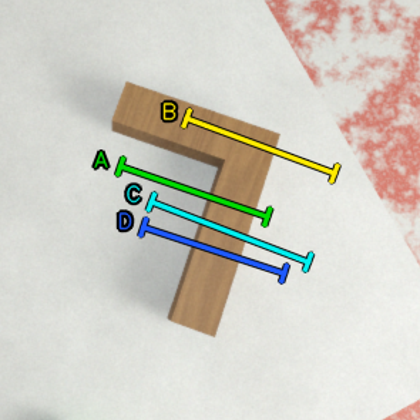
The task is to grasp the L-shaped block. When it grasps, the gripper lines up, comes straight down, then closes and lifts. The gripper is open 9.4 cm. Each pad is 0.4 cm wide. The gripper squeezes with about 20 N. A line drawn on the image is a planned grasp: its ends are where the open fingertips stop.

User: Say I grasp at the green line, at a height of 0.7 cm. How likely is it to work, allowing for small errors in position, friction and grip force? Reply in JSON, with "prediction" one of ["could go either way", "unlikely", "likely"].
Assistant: {"prediction": "likely"}
